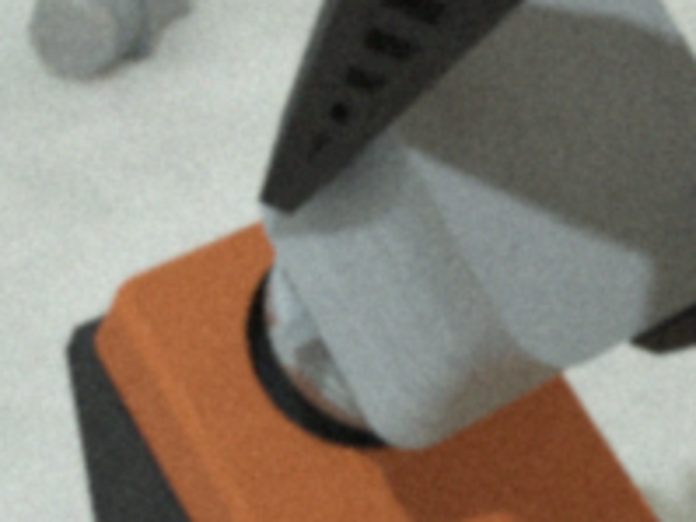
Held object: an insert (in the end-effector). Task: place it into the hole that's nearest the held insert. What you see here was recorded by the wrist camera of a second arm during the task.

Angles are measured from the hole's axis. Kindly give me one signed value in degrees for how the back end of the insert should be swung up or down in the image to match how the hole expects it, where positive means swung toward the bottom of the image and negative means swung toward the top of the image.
-6°
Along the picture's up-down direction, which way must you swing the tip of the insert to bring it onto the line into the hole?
Downward
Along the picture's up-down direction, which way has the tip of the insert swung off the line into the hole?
Upward
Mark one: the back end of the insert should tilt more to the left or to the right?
left
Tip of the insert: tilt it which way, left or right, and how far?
4° to the right
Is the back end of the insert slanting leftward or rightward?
It slants rightward.
